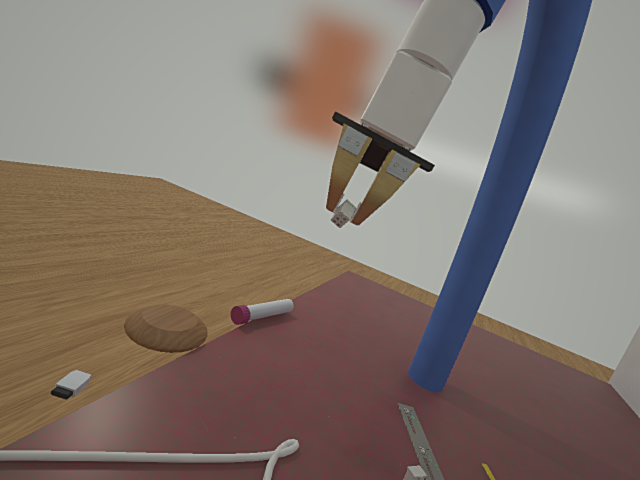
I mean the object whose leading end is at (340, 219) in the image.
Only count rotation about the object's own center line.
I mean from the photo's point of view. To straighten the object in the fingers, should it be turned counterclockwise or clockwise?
counterclockwise
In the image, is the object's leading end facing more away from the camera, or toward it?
toward
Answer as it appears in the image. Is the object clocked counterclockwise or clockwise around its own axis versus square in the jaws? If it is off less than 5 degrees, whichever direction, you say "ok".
clockwise
